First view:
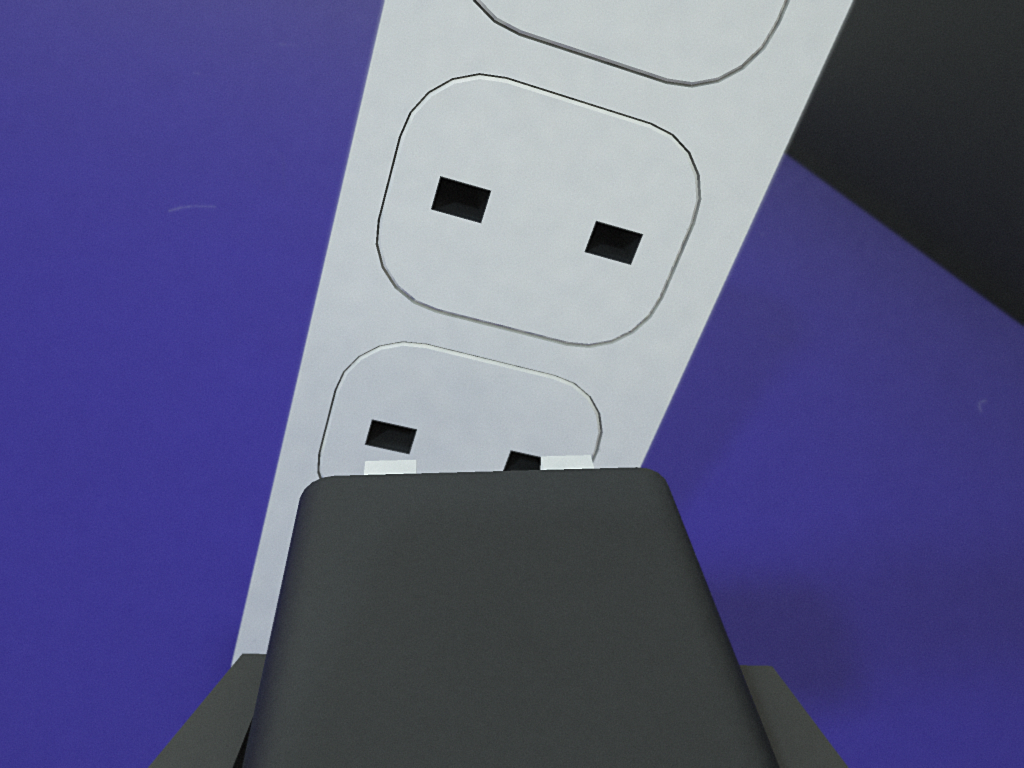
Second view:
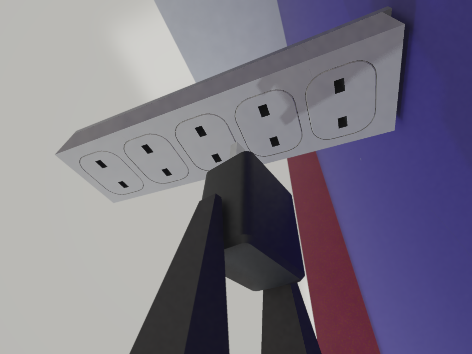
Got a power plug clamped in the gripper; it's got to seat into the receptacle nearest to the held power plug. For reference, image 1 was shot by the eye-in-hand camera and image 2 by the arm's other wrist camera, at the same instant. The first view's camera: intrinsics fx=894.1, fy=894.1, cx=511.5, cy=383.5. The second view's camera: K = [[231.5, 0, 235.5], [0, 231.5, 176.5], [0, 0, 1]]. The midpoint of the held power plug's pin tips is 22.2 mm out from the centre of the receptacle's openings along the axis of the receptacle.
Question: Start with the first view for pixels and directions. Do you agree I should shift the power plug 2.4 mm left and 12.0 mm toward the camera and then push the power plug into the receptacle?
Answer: Not yet. That move goes the wrong way. Turn the power plug 16° clockwise, as seen from its back end. Shift the power plug 2.4 mm left and 12.0 mm away from the camera. Then push it straight in.
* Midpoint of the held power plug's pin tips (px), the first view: [478, 468]
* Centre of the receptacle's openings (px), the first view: [460, 452]
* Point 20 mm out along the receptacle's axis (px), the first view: [464, 533]
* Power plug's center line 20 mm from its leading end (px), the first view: [487, 574]
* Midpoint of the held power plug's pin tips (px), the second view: [250, 160]
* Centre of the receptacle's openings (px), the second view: [269, 127]
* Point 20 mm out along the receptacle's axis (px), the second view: [271, 149]
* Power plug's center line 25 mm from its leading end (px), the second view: [250, 197]
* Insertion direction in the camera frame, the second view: [0.04, -0.71, 0.70]
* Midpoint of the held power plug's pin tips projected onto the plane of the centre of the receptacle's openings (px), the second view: [250, 135]
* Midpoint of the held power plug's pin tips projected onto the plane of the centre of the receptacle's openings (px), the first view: [471, 383]
